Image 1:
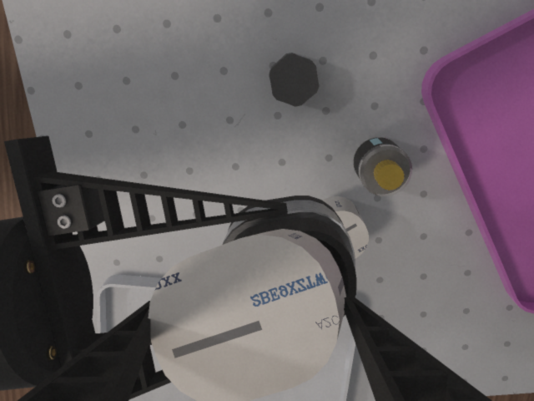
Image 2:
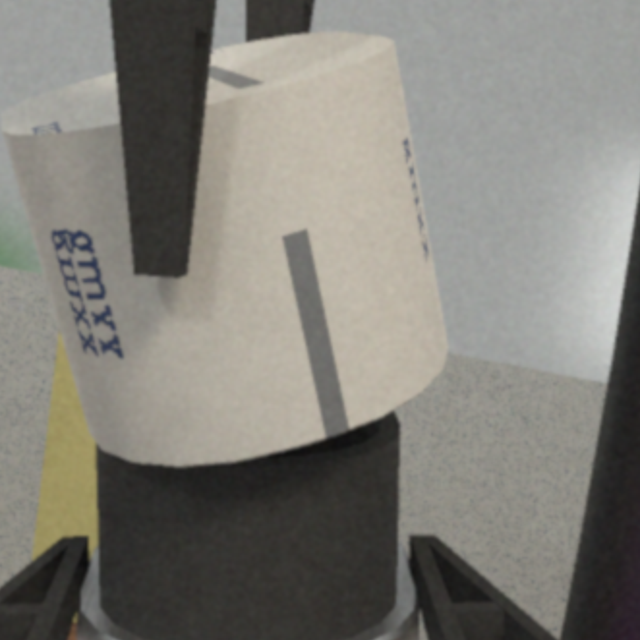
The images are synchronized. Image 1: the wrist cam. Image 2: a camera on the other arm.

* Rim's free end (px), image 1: [287, 284]
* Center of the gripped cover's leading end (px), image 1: [266, 297]
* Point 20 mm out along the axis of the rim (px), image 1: [288, 307]
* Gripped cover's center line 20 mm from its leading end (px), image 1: [251, 310]
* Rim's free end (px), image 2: [248, 408]
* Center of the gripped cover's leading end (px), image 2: [253, 362]
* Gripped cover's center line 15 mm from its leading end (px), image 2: [224, 239]
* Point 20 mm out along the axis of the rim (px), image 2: [248, 247]
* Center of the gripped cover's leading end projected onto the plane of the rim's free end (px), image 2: [253, 424]
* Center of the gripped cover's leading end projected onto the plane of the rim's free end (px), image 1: [266, 289]
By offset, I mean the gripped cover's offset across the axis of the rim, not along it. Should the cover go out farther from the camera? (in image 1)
No
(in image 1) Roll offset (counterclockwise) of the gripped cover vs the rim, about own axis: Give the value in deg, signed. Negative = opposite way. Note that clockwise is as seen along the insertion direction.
12
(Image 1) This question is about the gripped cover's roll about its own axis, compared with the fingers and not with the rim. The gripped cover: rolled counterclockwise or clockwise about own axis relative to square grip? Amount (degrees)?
20° counterclockwise
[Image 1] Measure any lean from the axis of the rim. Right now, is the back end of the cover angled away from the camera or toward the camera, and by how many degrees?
Toward the camera, 11 degrees
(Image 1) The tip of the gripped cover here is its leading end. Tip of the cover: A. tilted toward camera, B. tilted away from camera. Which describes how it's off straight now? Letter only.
B
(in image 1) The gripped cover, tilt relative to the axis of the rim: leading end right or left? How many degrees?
11° right
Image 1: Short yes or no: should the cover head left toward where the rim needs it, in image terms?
No
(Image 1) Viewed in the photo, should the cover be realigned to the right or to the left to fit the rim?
Right
